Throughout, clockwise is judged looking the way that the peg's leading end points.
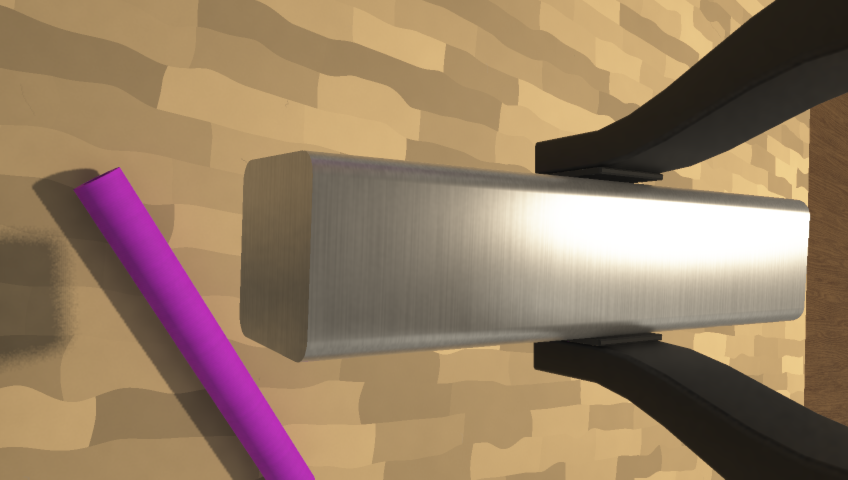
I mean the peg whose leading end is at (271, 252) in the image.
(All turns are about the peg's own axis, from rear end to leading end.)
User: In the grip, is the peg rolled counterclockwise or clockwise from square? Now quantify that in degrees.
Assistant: 3° counterclockwise
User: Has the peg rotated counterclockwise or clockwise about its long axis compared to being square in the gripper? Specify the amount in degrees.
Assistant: 3° counterclockwise
